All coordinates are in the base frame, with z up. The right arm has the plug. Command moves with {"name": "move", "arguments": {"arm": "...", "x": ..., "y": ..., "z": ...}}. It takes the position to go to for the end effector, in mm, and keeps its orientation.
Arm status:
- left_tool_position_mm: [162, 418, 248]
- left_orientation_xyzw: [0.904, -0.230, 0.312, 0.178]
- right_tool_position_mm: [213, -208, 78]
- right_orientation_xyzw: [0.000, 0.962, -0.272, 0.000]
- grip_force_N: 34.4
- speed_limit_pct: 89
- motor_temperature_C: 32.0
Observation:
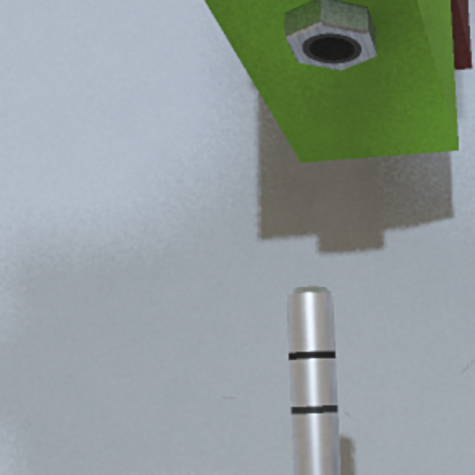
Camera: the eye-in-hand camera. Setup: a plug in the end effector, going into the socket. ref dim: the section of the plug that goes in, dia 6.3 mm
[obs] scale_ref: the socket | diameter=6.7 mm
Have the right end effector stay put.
{"name": "move", "arguments": {"arm": "right", "x": 213, "y": -208, "z": 78}}
